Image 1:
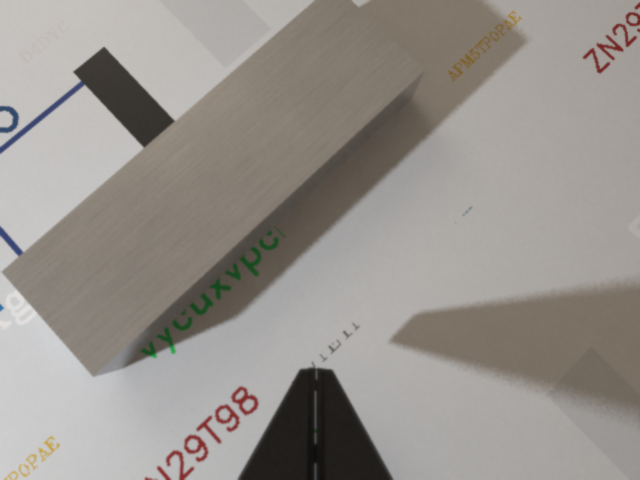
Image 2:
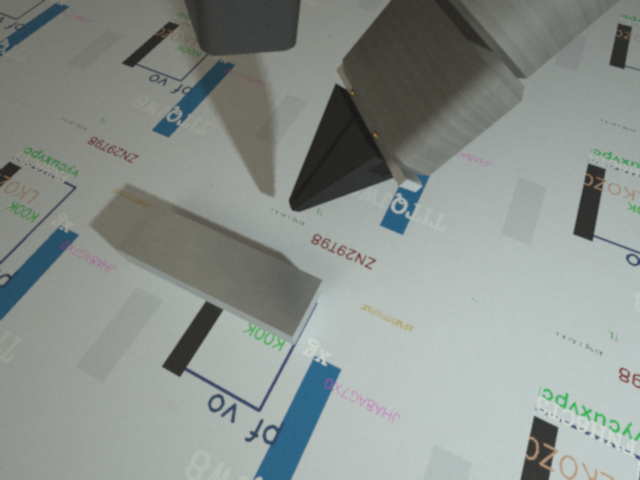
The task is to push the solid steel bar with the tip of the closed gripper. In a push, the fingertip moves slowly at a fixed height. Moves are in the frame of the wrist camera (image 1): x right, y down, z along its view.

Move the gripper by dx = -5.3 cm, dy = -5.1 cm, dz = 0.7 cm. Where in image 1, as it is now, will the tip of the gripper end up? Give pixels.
[135, 194]

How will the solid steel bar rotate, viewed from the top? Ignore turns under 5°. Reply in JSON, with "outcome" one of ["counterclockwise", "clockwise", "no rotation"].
{"outcome": "clockwise"}
